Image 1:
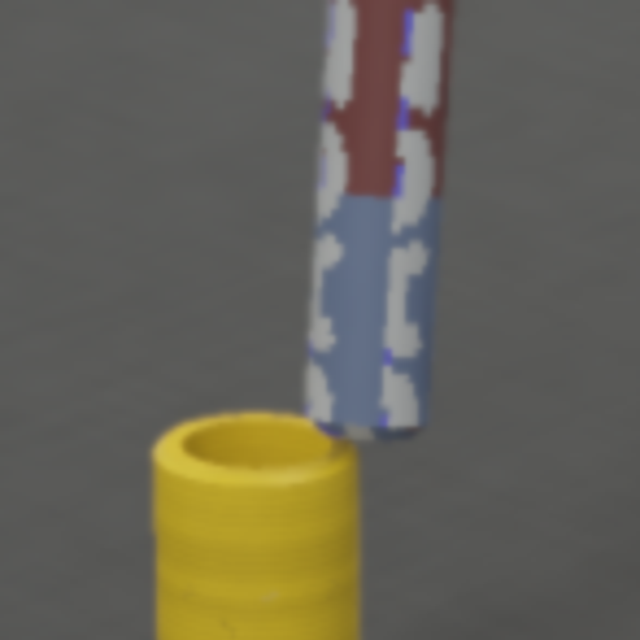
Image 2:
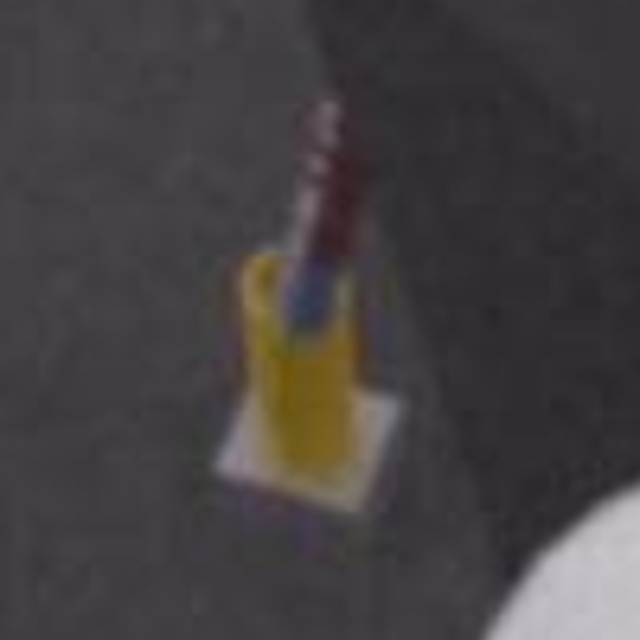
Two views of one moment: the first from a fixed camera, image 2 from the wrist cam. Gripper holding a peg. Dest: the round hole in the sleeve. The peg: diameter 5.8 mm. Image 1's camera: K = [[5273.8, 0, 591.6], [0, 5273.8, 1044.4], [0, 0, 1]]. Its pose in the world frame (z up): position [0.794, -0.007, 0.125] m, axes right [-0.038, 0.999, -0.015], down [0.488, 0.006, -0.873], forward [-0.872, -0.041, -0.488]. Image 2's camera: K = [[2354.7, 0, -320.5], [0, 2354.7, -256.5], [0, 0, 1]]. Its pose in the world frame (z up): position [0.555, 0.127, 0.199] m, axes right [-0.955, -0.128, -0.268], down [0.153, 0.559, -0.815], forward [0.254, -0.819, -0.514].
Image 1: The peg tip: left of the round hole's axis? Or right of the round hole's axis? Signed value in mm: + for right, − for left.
5.2

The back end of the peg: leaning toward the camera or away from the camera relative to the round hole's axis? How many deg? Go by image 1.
Away, 12.1°

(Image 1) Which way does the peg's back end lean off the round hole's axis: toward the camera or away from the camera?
Away

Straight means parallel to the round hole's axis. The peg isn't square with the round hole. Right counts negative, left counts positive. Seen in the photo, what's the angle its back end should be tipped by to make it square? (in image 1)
3.7°

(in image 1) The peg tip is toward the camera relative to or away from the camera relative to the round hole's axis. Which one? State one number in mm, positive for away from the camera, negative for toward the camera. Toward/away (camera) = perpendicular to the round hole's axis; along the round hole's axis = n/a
-0.4

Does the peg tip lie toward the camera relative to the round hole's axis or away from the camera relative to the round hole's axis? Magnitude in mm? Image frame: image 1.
Toward, 0.4 mm
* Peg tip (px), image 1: (365, 434)
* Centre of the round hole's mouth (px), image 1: (256, 444)
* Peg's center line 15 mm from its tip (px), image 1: (385, 113)
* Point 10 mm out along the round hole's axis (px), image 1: (253, 239)
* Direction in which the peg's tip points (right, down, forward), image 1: [-0.07, 0.97, 0.23]
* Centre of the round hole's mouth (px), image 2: (293, 280)
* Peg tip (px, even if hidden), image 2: (298, 319)
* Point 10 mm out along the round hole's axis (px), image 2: (286, 206)
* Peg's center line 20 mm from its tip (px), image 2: (336, 174)
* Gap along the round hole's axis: 0.6 mm
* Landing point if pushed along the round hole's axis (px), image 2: (299, 324)
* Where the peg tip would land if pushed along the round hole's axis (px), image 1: (365, 447)
